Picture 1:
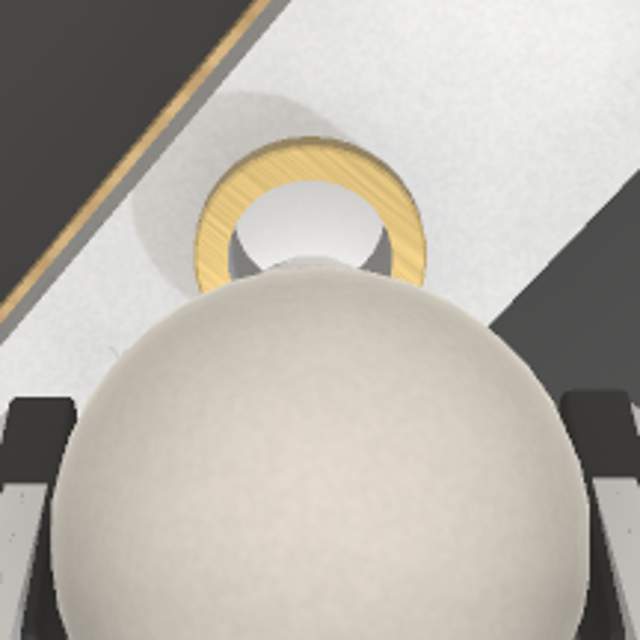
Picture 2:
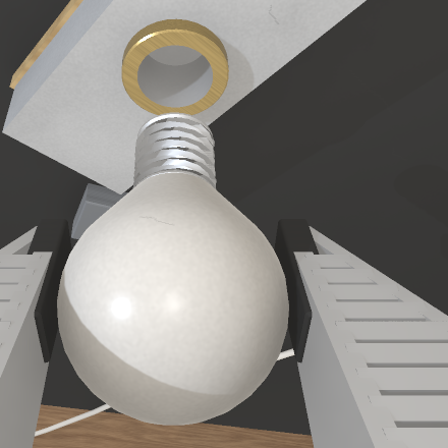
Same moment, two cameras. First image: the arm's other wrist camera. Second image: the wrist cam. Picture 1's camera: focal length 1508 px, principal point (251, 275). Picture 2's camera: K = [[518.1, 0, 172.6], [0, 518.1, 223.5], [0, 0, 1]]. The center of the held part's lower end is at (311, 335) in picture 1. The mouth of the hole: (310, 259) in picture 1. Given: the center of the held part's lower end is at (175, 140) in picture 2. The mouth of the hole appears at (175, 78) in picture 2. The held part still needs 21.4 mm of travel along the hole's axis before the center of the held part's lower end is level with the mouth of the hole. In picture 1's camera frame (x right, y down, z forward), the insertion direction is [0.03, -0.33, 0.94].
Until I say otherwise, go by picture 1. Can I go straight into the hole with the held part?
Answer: Yes. It's lined up and straight, so slide it straight in.
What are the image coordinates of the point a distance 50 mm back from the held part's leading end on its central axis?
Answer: (321, 613)
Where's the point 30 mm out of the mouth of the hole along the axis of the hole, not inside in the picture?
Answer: (311, 364)
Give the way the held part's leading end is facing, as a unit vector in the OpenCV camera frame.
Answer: [0.02, -0.33, 0.94]
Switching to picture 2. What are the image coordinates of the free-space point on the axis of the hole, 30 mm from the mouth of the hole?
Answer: (174, 171)
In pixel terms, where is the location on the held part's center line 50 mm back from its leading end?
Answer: (172, 364)
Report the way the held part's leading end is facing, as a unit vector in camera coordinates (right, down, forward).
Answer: [0.01, -0.81, 0.59]
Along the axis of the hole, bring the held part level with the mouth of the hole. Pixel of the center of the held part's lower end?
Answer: (175, 76)
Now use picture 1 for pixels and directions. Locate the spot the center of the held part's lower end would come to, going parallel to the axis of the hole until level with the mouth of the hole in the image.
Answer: (309, 264)
